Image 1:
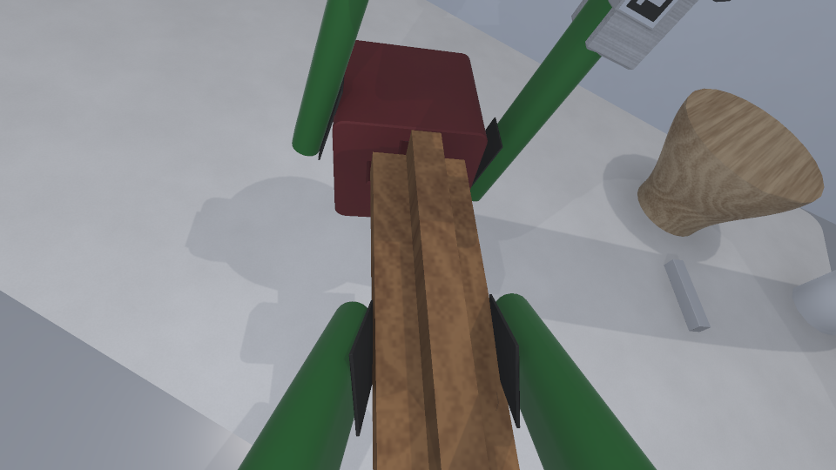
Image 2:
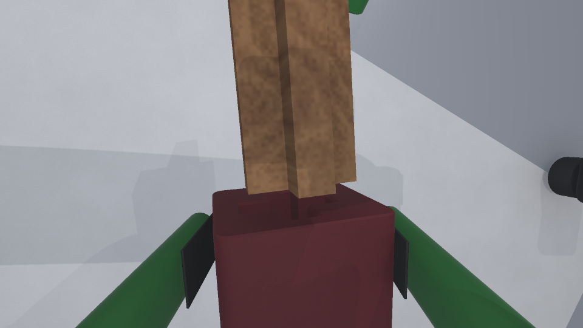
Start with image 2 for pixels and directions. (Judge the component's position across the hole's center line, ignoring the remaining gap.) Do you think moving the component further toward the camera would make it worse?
Yes
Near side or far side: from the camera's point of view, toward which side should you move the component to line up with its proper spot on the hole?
Far side
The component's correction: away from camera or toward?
Away from the camera.
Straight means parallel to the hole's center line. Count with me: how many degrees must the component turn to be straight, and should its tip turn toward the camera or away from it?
2 degrees, away from the camera.
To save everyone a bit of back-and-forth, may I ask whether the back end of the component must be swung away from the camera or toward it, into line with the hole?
Toward
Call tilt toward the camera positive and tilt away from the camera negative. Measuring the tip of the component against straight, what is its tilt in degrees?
+2°
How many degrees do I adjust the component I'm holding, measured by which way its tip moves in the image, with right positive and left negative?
-2°
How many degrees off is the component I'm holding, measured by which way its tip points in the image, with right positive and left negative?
2°
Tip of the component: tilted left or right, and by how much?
Right by 2°
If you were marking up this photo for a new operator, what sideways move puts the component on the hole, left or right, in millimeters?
Left, 4.6 mm
